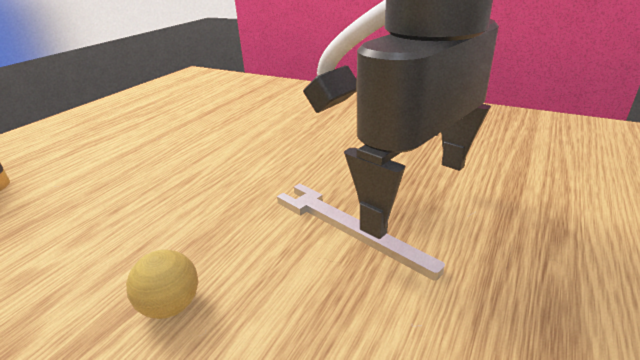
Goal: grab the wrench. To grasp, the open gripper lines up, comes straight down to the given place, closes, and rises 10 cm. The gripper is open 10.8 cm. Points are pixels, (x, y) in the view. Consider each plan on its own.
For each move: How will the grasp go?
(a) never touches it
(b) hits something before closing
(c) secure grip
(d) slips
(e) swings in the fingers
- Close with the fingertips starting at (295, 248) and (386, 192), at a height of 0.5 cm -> c
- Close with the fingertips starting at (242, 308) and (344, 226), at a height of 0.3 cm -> b
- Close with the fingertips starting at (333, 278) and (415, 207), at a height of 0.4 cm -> c
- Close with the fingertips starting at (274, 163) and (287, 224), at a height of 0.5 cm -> d
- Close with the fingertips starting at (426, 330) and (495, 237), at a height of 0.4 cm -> a
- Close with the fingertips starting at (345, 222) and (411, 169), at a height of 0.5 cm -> b
